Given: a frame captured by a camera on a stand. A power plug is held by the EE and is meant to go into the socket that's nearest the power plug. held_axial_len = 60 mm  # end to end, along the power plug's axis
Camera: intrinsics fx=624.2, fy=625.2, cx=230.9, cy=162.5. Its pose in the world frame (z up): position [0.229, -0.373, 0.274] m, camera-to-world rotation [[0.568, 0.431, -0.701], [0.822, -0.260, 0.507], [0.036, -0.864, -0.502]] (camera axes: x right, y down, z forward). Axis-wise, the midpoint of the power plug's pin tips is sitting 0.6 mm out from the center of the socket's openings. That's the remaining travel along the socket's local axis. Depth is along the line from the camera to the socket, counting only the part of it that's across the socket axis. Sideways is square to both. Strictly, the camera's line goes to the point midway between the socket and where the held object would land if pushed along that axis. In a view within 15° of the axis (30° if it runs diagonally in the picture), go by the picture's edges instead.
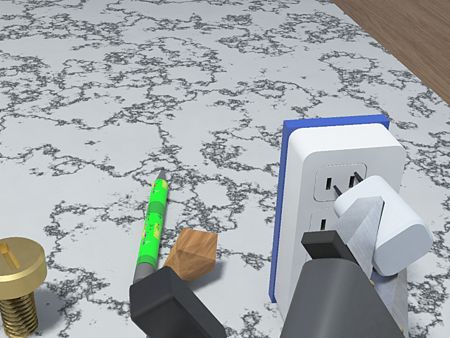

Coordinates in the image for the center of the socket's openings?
(340, 182)

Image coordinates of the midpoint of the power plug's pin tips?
(346, 182)

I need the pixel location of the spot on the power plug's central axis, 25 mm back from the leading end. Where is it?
(367, 207)

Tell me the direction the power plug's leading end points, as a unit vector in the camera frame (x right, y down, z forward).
[-0.26, -0.47, 0.85]

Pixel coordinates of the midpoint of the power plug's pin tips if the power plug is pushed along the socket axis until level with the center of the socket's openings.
(346, 182)

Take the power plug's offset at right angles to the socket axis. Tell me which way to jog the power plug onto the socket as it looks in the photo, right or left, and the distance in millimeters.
Left, 2.7 millimeters

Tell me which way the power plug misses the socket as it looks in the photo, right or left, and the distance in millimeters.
Right, 2.7 millimeters

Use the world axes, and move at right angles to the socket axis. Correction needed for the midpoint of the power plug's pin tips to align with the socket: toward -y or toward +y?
-y

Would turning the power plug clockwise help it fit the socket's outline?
Yes.

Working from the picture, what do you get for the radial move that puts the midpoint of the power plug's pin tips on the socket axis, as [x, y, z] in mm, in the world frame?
[-1.2, -2.9, -0.2]

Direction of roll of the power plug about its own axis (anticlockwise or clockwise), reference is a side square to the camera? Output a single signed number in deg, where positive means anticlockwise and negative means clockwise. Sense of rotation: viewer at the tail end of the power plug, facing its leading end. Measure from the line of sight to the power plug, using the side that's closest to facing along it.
-8

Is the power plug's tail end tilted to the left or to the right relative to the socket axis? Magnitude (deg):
4° right

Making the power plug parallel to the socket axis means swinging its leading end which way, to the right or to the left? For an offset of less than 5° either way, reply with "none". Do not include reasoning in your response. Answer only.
none

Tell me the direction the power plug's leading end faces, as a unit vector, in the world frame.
[-0.94, 0.34, -0.03]

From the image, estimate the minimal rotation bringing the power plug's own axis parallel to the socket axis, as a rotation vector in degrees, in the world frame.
[1, 2, -3]

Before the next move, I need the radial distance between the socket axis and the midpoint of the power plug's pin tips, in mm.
3.2
